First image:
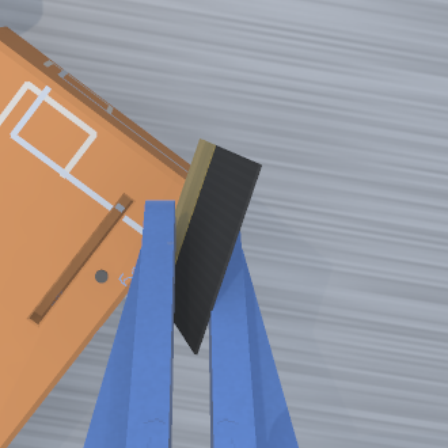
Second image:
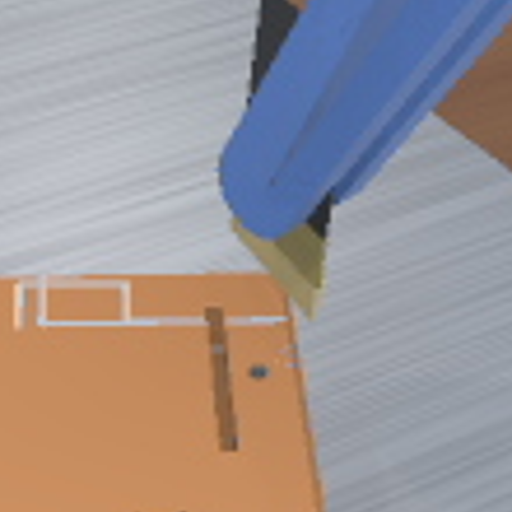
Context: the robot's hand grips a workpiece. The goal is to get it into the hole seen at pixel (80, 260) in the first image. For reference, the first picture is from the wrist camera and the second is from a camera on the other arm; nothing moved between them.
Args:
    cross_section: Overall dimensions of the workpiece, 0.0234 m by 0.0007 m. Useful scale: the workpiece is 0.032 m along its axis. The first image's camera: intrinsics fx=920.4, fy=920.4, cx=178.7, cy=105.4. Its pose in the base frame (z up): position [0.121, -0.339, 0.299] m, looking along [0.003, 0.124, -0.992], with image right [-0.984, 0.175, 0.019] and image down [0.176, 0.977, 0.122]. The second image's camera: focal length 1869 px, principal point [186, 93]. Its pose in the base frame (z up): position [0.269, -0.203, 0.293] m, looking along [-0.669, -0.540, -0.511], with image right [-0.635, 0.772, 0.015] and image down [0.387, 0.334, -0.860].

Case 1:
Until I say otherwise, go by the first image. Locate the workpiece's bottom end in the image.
[176, 212]
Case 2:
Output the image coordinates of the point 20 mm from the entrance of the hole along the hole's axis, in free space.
[67, 304]
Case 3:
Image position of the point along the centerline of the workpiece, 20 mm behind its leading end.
[206, 239]
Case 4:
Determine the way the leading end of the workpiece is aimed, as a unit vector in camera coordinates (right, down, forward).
[-0.19, -0.06, 0.98]
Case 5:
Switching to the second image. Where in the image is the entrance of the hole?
[221, 373]
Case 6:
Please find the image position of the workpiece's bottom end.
[270, 272]
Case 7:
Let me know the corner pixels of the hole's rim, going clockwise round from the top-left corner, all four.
[206, 306], [222, 305], [238, 448], [221, 448]
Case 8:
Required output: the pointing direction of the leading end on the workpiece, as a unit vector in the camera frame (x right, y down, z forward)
[-0.11, 0.93, 0.36]
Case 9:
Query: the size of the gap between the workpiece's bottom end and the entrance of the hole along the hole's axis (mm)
2.3 mm
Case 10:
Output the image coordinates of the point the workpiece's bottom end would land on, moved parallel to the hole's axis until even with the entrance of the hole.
[270, 288]
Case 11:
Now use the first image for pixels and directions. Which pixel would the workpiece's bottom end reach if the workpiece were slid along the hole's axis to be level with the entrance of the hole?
[176, 209]
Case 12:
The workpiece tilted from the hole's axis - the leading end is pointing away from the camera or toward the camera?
away
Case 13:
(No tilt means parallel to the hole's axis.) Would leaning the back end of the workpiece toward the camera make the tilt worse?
Yes
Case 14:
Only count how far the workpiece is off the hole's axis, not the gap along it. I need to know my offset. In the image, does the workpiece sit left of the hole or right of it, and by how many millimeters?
Right of it, 13.4 mm
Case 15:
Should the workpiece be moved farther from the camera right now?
Yes
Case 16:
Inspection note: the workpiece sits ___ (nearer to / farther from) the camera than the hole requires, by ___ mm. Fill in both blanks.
Nearer to, 10.0 mm
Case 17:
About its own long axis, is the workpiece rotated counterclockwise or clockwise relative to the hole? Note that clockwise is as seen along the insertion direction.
counterclockwise
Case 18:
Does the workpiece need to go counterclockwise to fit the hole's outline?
No
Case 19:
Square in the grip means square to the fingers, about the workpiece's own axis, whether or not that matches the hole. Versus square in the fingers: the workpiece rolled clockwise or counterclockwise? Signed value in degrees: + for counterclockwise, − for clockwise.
-19
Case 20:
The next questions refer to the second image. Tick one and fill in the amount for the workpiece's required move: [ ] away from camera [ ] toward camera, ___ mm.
Toward camera, 15.9 mm
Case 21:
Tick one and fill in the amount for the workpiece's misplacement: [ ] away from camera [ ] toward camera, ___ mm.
Away from camera, 15.9 mm
